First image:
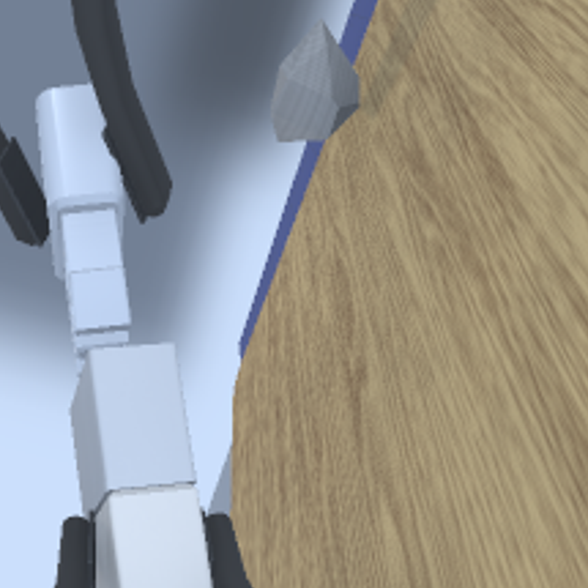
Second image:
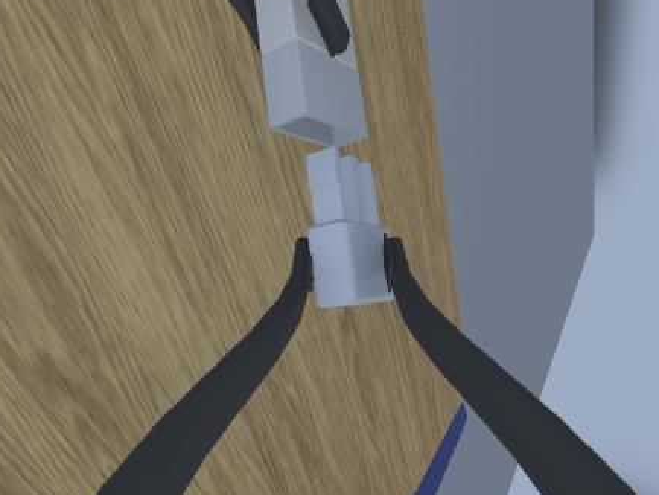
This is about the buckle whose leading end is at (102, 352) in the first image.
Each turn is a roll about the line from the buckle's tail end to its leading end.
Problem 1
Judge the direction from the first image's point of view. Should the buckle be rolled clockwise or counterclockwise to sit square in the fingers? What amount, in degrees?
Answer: counterclockwise, 29.2°
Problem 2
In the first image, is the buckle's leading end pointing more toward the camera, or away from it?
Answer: toward
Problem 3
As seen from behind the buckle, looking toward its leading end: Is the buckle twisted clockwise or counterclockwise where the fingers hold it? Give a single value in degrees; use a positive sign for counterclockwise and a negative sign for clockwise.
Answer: 29.2
